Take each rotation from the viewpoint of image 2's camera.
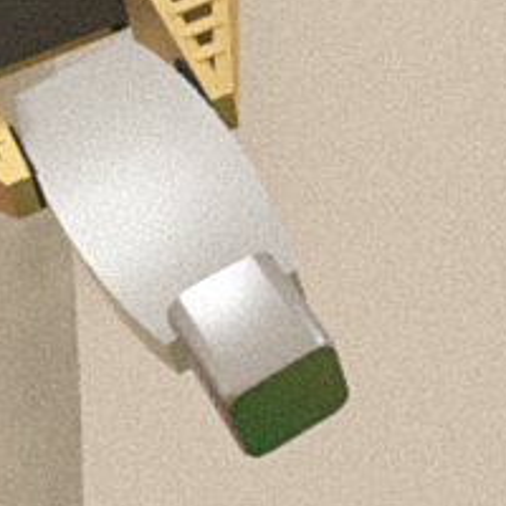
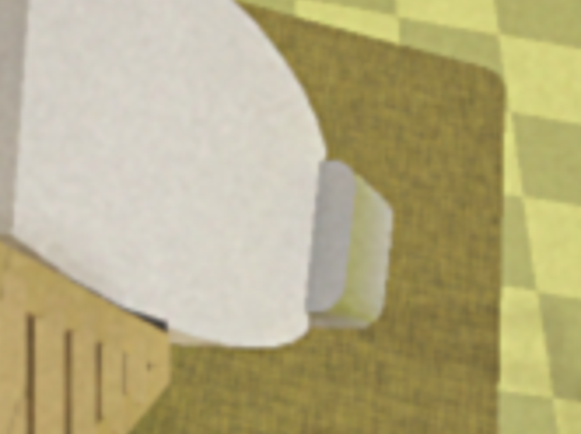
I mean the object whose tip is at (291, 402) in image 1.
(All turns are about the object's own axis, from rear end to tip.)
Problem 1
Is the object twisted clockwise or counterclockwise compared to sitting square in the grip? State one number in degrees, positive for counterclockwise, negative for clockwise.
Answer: -7
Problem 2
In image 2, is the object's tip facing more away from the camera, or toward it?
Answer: away
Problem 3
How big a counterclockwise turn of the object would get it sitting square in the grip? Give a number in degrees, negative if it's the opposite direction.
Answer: 7
